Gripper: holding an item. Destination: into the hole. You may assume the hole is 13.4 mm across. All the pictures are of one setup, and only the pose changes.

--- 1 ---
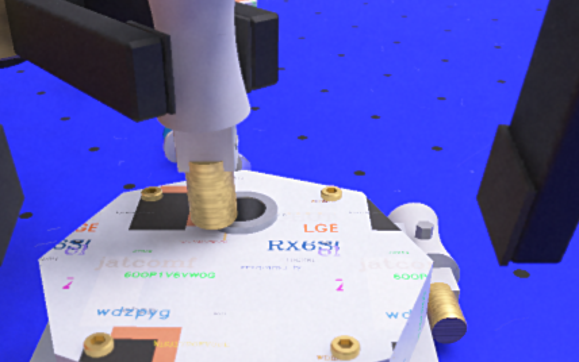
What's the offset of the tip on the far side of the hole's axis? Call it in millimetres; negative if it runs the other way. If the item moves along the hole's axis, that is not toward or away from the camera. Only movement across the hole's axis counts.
-5.6

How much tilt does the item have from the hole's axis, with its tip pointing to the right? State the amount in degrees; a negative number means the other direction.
1

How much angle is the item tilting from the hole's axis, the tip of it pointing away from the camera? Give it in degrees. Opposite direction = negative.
3
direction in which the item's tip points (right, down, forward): [0.05, 0.81, 0.58]

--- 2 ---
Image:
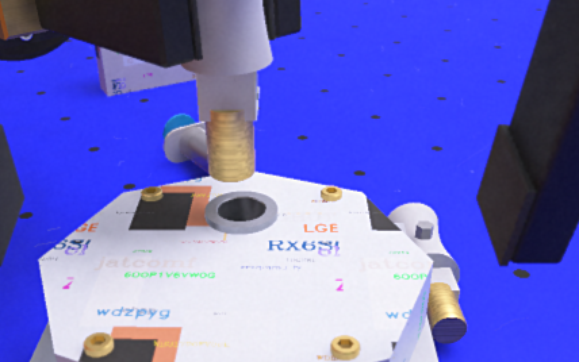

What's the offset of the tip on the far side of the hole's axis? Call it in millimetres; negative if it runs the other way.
1.4

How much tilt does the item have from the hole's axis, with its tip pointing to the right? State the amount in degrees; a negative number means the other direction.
0

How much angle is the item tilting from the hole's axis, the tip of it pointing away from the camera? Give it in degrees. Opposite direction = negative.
0
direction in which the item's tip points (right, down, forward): [0.03, 0.84, 0.54]

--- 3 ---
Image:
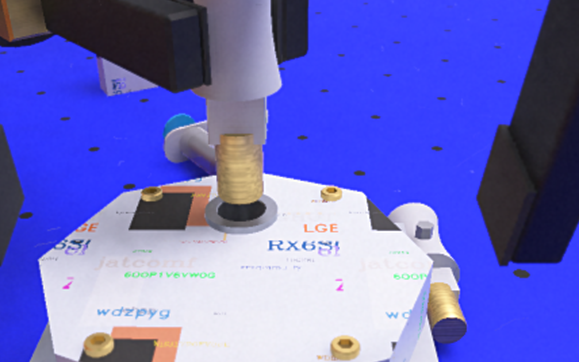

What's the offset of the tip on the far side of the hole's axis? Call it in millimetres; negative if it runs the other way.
0.0

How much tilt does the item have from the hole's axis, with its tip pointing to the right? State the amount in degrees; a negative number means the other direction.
0

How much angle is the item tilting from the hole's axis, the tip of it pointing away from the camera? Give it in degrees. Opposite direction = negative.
0
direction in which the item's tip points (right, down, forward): [0.03, 0.84, 0.54]
